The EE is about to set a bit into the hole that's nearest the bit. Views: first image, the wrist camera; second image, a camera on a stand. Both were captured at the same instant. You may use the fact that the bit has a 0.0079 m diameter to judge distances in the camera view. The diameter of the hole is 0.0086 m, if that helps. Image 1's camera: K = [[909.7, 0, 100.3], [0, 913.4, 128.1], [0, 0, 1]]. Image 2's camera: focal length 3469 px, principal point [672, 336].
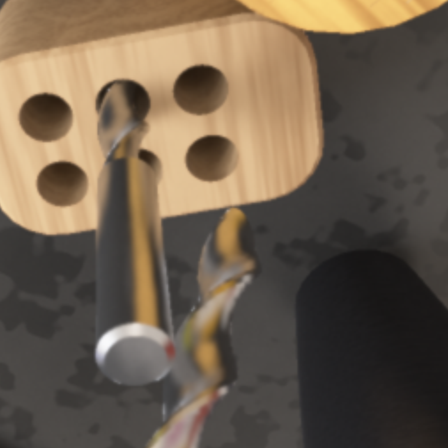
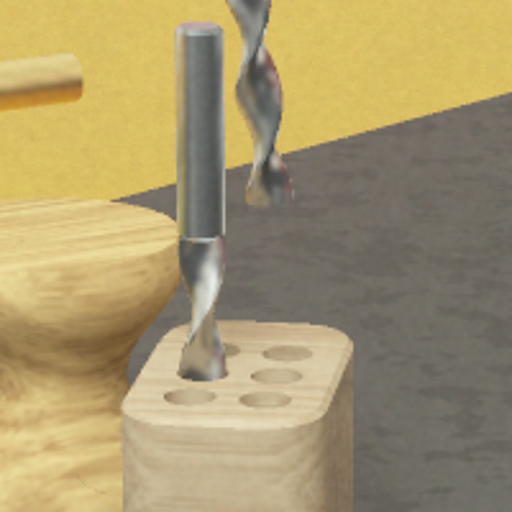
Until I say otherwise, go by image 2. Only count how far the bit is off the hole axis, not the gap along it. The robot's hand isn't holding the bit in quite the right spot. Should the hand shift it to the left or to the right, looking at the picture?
It should shift it to the right.
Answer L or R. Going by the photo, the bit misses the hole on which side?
L
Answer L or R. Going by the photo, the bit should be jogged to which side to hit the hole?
R
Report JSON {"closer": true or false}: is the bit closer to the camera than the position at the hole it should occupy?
{"closer": false}
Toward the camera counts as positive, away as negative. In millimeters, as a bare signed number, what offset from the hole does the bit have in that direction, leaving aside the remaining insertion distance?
-2
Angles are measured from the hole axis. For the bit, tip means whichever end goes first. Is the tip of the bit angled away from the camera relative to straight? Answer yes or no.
yes
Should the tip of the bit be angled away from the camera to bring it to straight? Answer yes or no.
no
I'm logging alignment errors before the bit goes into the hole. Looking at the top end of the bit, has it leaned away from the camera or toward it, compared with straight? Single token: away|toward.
toward
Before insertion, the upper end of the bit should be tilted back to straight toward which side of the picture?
Right
